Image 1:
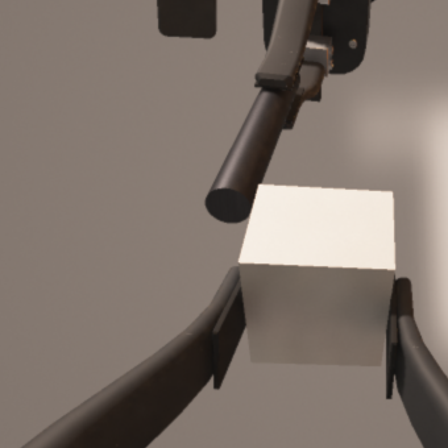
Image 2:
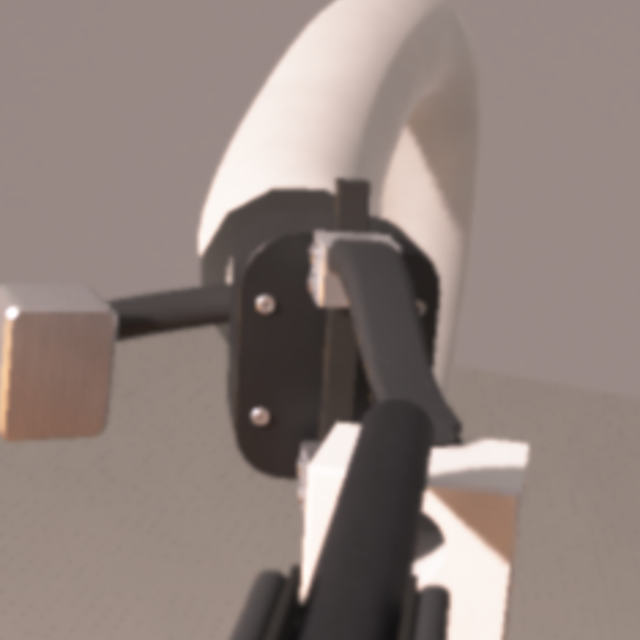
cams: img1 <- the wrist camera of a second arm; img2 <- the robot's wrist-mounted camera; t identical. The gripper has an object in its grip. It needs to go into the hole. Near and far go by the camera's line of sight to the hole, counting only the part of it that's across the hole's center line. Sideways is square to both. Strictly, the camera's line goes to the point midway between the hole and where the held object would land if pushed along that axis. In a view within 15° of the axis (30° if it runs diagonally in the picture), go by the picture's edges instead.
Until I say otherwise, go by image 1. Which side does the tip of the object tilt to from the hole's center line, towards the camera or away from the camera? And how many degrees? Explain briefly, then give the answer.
Tip at (228, 206)
50 mm back along its center line: (266, 119)
If it were straight, that would be at (258, 111)
The difference has a component of 6.0 px away from the camera
At about 2.23 px/mm, that's 6.0 / 2.23 = 2.7 mm
Its back end leans asin(2.7 / 50) = 3° that way, so its tip points towards the camera
Answer: towards, 3°

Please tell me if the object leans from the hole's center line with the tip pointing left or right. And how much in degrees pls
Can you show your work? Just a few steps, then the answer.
Tip at (228, 206)
50 mm back along its center line: (266, 119)
If it were straight, that would be at (258, 111)
The difference has a component of 9.5 px right
At about 2.82 px/mm, that's 9.5 / 2.82 = 3.4 mm
Its back end leans asin(3.4 / 50) = 4° that way, so its tip points left
Answer: left, 4°
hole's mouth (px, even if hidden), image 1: (312, 235)
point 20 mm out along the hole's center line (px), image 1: (318, 188)
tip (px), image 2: (397, 433)
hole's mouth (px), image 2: (403, 545)
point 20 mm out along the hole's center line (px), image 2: (386, 593)
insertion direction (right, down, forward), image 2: [0.05, -0.27, 0.96]
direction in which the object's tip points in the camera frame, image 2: [-0.01, -0.33, 0.95]
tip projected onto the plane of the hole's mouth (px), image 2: (403, 420)
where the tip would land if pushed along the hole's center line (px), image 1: (221, 226)

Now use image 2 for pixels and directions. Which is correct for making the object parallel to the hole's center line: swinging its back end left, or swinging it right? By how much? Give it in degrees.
left, 5°

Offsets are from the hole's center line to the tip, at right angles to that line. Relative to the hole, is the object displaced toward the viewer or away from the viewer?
Toward the viewer
